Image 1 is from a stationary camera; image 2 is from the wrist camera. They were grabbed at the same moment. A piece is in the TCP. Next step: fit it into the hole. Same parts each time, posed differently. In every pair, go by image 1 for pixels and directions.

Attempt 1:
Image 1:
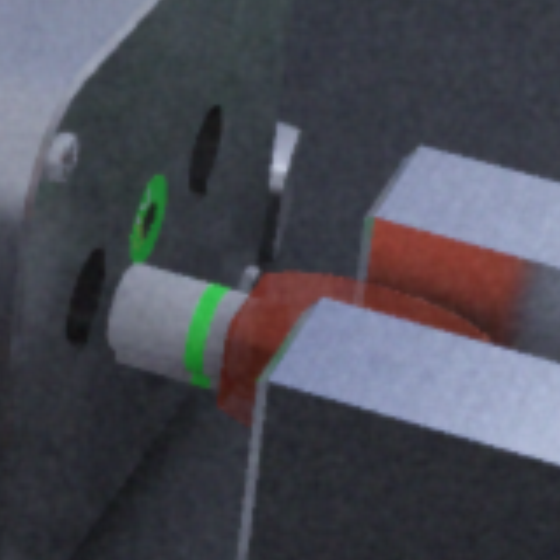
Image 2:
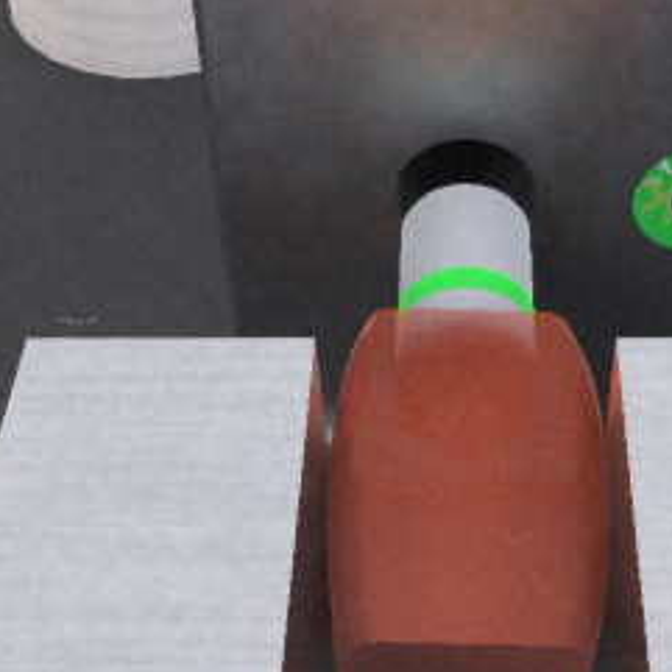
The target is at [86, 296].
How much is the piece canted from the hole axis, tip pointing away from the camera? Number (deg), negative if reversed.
0

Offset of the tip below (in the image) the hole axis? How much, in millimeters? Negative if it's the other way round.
0

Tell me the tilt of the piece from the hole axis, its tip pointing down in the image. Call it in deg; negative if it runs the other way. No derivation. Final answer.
0

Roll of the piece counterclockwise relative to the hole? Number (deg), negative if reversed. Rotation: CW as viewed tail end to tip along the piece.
0

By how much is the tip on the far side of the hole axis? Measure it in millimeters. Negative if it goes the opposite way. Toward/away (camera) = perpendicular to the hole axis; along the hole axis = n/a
0

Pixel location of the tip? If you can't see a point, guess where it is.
[123, 305]

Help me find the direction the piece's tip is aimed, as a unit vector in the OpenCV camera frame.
[-0.95, -0.26, 0.19]

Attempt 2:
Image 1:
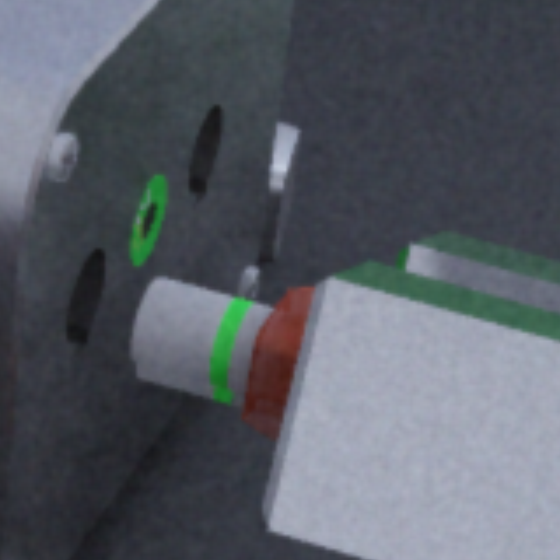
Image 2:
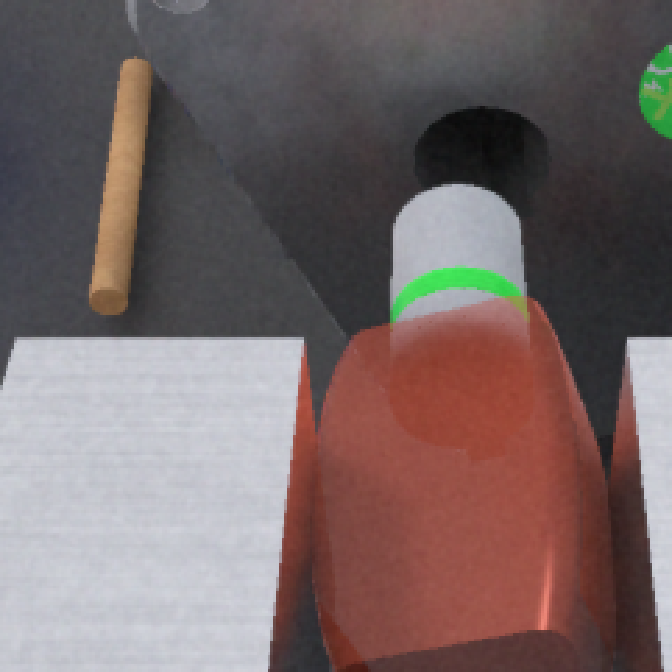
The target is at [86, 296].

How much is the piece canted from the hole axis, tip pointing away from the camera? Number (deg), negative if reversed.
-1

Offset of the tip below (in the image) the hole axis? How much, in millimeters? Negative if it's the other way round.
1

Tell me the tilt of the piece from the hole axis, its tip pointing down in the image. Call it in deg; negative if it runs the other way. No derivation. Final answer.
0

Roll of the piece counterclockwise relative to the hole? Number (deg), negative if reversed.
-5

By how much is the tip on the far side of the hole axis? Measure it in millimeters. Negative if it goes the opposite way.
-2

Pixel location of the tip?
[146, 320]

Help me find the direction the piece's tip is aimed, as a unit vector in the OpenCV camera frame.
[-0.95, -0.26, 0.17]

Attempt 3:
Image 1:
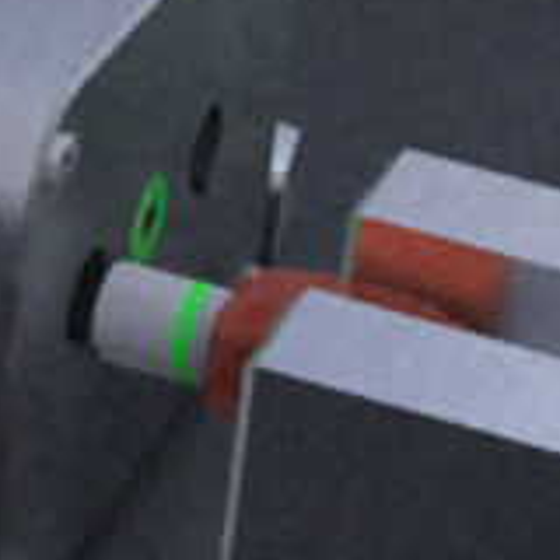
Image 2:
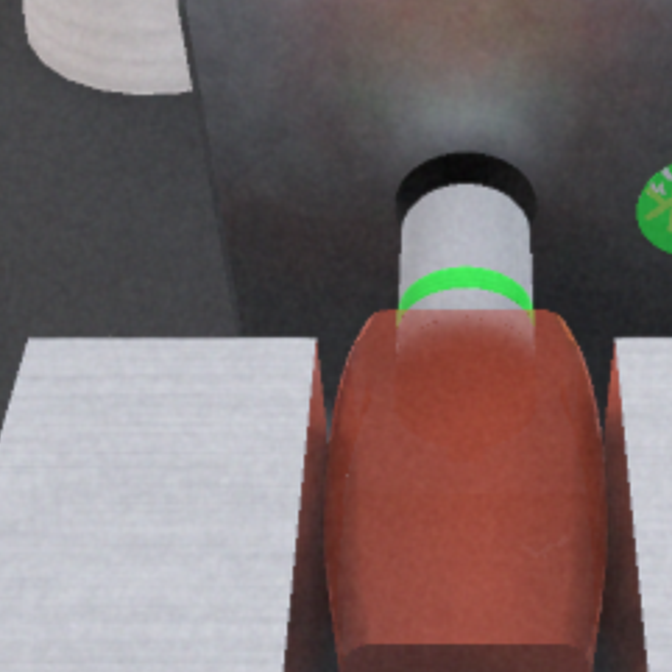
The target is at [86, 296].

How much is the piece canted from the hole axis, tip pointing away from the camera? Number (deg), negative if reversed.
0

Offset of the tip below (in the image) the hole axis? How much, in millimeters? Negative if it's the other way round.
0

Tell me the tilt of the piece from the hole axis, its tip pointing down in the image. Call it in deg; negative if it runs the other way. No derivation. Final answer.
0

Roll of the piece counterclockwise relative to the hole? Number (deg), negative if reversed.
0

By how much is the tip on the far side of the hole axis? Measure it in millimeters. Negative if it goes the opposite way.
0

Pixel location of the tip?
[108, 303]

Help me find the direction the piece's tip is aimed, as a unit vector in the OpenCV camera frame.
[-0.95, -0.26, 0.19]

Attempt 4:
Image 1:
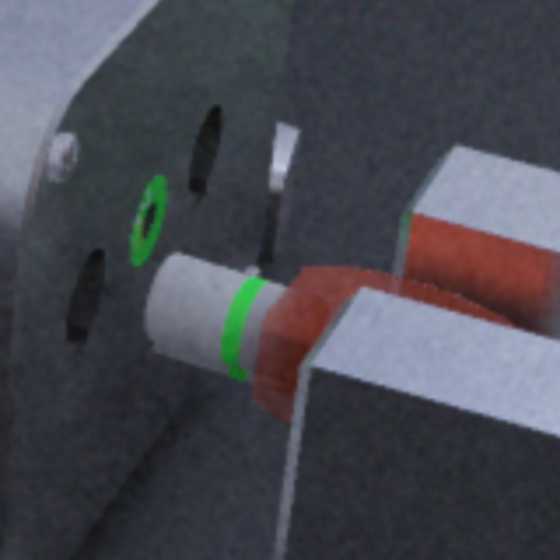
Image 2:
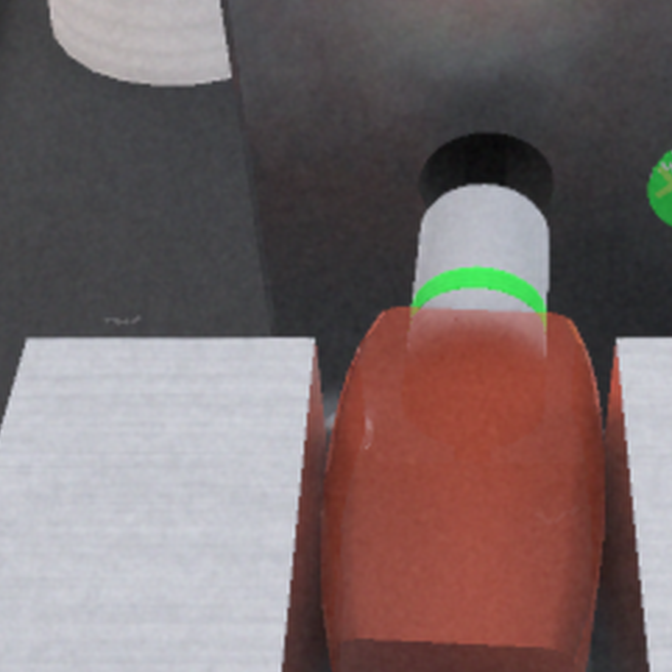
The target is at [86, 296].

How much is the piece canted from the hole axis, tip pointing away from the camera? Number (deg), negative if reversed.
3

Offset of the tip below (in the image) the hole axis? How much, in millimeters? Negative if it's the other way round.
-2

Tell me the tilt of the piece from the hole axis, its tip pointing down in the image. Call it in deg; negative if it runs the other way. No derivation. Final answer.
-2

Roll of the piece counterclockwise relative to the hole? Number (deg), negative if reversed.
0

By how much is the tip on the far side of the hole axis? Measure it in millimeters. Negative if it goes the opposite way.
-2

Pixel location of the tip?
[162, 295]

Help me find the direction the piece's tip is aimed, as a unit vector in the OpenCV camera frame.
[-0.93, -0.29, 0.24]

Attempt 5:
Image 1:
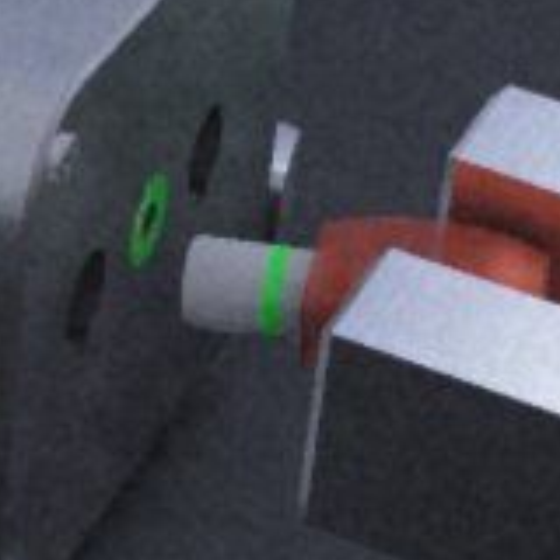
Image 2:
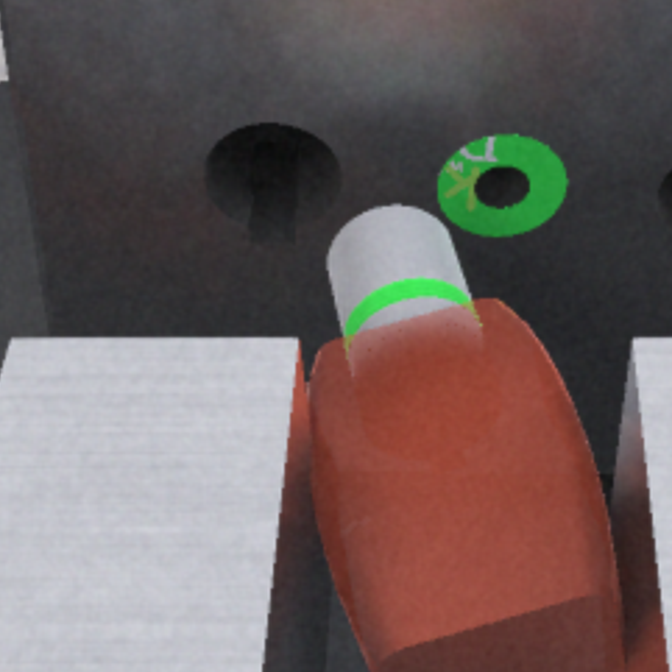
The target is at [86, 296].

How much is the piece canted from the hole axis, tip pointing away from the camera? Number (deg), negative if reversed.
-5

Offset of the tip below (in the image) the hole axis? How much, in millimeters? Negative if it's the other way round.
-4

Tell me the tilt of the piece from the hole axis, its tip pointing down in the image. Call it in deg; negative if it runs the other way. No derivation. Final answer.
8

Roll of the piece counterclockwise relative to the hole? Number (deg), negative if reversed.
16

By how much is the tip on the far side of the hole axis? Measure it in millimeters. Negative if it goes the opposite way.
7

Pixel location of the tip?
[190, 278]

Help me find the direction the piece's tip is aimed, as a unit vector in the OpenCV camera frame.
[-0.99, -0.13, 0.10]

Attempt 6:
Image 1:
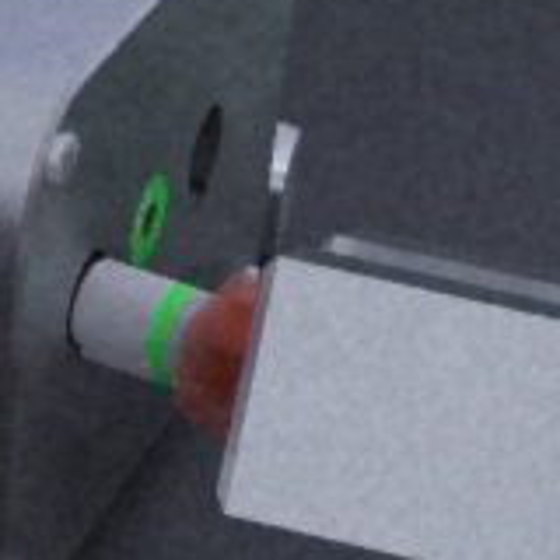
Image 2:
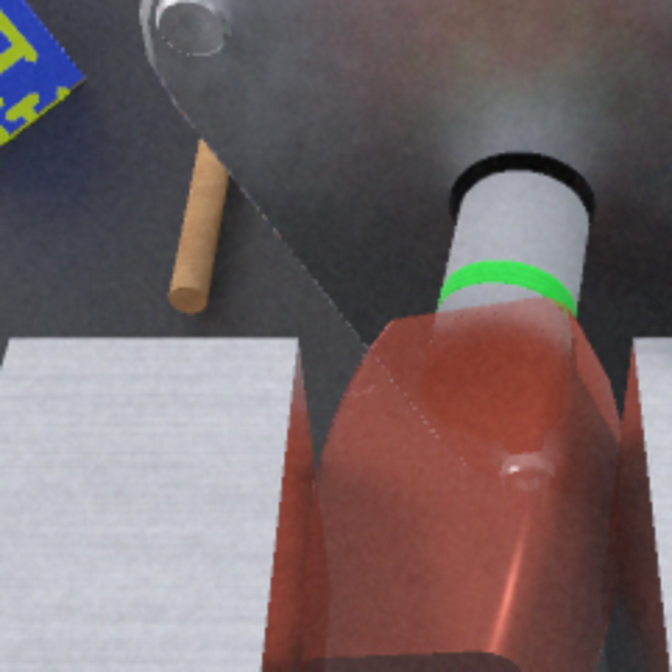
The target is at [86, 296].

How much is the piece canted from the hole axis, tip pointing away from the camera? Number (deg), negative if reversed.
4

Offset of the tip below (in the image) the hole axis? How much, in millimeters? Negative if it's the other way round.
0

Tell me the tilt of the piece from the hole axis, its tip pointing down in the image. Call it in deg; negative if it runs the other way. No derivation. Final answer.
-3

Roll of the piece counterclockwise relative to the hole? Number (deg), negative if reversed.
-2

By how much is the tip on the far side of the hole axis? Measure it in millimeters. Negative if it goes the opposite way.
0

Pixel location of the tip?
[91, 300]

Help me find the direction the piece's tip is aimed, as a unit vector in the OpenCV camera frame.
[-0.92, -0.30, 0.27]
